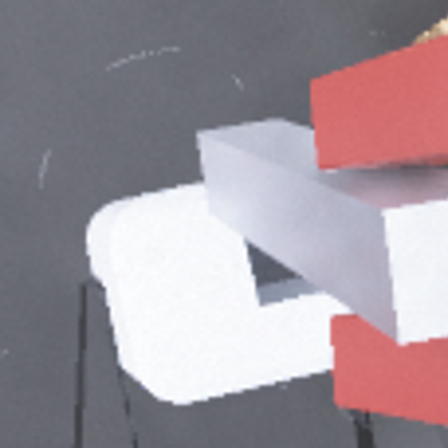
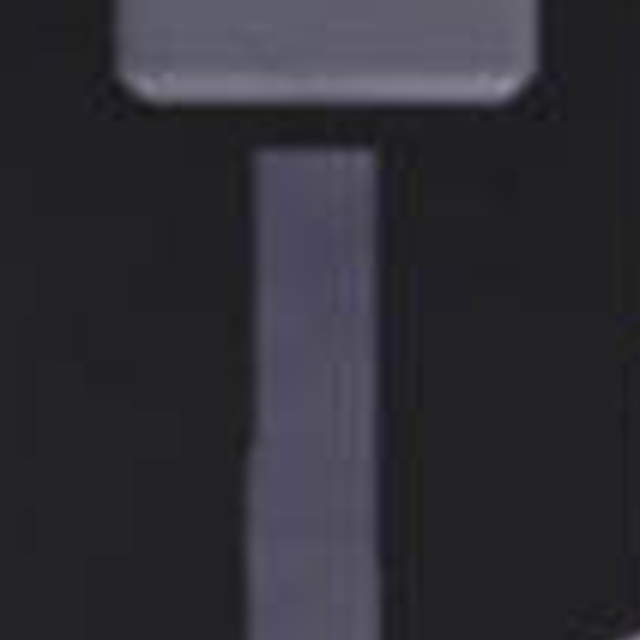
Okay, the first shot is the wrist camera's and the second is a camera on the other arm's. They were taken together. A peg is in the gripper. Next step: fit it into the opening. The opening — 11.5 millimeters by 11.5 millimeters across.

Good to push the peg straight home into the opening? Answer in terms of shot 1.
Not yet. Tilt the peg's tail end 7° up in the image, pivoting on its leading end. Twist it 3° counterclockwise, as seen from its tail end. Shift the peg 8 mm right and 10 mm down in the image. Then guide it straight in.

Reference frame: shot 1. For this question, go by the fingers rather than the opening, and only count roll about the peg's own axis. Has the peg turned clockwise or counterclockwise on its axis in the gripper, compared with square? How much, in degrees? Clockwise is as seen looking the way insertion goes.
counterclockwise, 5°
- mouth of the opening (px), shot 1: (293, 252)
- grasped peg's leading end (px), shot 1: (243, 166)
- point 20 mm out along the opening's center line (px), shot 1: (327, 255)
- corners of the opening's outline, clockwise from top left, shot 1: (240, 217), (327, 197), (346, 286), (259, 307)
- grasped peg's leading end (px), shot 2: (313, 149)
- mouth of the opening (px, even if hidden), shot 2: (251, 82)
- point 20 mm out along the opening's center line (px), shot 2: (250, 327)
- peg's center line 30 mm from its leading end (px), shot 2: (312, 504)
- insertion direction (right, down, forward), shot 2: [0.00, -1.00, 0.04]
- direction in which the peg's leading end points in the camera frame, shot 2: [0.00, -0.99, 0.16]
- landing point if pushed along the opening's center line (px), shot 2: (313, 70)
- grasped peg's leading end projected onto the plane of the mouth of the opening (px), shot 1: (234, 168)
